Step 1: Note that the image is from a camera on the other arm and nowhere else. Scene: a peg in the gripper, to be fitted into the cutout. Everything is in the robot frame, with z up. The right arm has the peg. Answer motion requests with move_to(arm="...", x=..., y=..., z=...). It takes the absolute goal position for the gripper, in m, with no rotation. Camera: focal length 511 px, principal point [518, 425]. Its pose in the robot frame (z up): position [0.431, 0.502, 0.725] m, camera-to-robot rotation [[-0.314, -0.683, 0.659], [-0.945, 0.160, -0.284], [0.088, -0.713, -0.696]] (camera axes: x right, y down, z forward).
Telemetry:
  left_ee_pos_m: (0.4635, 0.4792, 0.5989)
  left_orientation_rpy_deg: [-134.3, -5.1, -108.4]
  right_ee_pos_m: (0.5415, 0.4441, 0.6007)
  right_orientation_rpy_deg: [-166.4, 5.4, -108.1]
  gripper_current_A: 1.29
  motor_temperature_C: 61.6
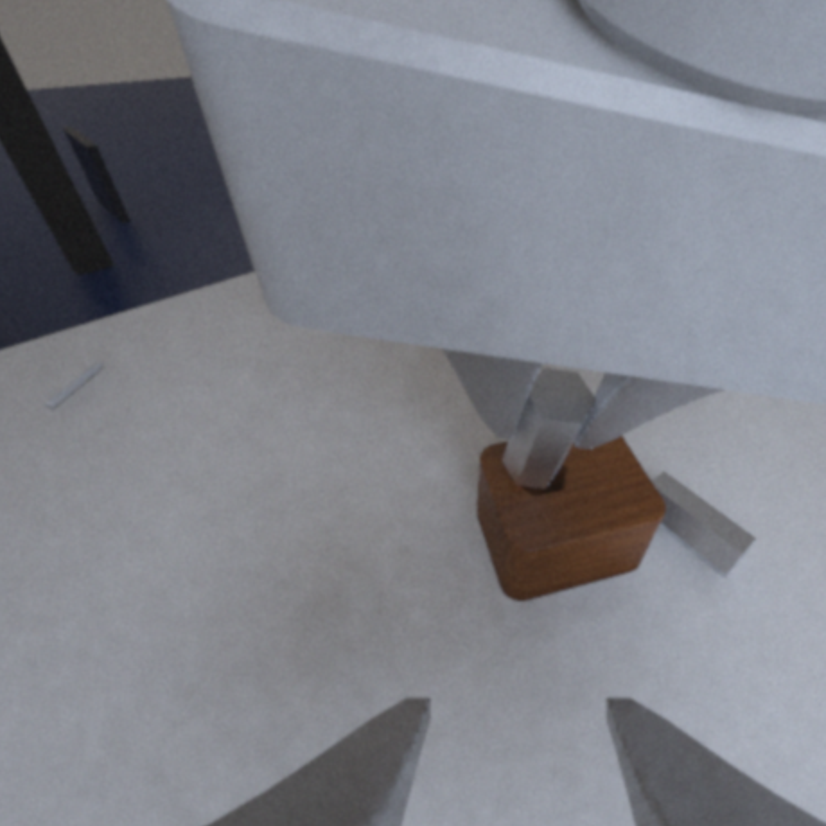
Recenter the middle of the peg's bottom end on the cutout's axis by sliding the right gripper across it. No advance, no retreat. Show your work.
Now at (0.5415, 0.4441, 0.6007)
Move by (-0.0007, -0.0036, 0.0000)
x: 0.5415 - 0.0007 = 0.5408
y: 0.4441 - 0.0036 = 0.4405
z: 0.6007 + 0.0000 = 0.6007
Final answer: move_to(arm="right", x=0.5408, y=0.4405, z=0.6007)
